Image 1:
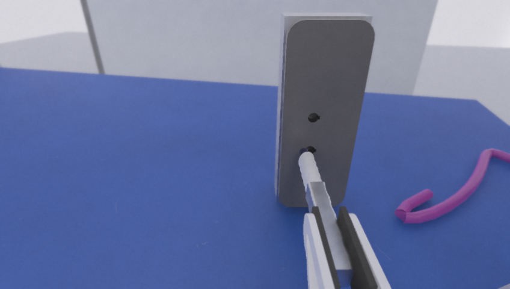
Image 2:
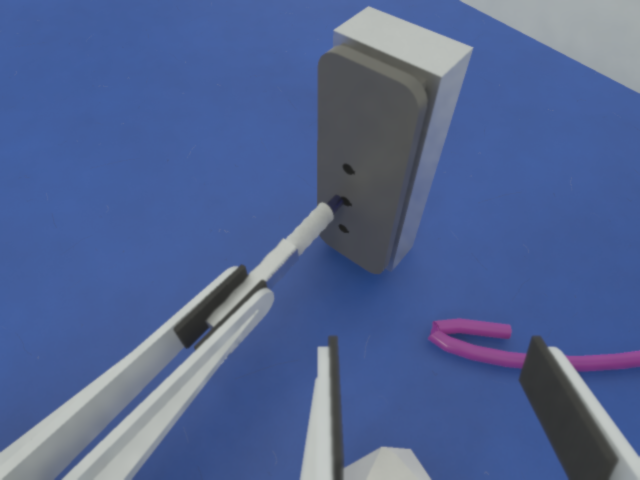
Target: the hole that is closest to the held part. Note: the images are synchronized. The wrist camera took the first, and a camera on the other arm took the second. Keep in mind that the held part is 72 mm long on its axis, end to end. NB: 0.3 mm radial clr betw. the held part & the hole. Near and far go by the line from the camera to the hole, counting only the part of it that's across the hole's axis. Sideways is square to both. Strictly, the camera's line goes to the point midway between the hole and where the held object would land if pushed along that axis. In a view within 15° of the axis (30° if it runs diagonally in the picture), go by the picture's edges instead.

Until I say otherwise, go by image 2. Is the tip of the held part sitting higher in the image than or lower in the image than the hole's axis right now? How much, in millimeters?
higher, 2.7 mm

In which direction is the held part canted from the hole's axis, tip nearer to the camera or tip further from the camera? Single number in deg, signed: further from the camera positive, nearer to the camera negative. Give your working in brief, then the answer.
Tip at (338, 198)
30 mm back along its center line: (292, 247)
If it were straight, that would be at (291, 244)
The difference has a component of 1.2 px further from the camera
At about 1.07 px/mm, that's 1.2 / 1.07 = 1.1 mm
Its rear end leans asin(1.1 / 30) = 2° that way, so its tip points nearer to the camera
Final answer: -2

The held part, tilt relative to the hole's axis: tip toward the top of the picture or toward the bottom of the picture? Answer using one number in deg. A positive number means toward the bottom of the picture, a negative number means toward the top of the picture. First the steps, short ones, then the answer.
Tip at (338, 198)
30 mm back along its center line: (292, 247)
If it were straight, that would be at (291, 244)
The difference has a component of 3.0 px toward the bottom of the picture
At about 2.6 px/mm, that's 3.0 / 2.6 = 1.2 mm
Its rear end leans asin(1.2 / 30) = 2° that way, so its tip points toward the top of the picture
Final answer: -2

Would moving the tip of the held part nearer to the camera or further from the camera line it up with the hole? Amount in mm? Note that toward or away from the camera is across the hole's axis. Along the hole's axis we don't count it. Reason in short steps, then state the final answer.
Image 2: tip at (338, 198), hole at (345, 201)
Image 1: tip at (303, 151), hole at (309, 150)
Let g be the gap along the axis, d the offset away from image 2's camera, and s the offset downward in image 2
s ≈ -2.7 mm
In image 2 it looks 1.2 mm out along the axis: 0.84 g + 0.55 d = 1.2
In image 1 it looks -3.2 mm across the axis (right is positive): -0.73 d + 0.69 s = -3.2
Solving: g = 0.2 mm, d = 1.8 mm
Final answer: nearer, 1.8 mm
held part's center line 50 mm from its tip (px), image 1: (324, 224)
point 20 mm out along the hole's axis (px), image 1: (316, 172)
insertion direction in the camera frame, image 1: [0.00, -0.48, 0.88]
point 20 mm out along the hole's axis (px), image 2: (314, 231)
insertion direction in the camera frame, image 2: [0.62, -0.63, 0.46]
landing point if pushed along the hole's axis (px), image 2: (338, 198)
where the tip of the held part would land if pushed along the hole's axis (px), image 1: (303, 151)
